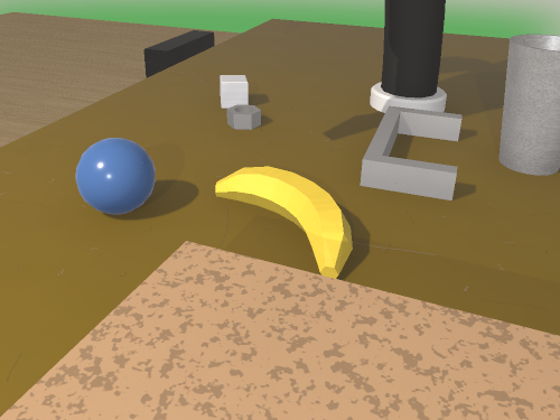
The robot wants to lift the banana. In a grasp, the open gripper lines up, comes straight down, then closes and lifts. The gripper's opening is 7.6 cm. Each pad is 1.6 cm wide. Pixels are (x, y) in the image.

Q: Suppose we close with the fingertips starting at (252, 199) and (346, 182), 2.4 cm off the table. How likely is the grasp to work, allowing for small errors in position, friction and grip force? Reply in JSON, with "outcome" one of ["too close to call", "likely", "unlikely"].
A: {"outcome": "too close to call"}
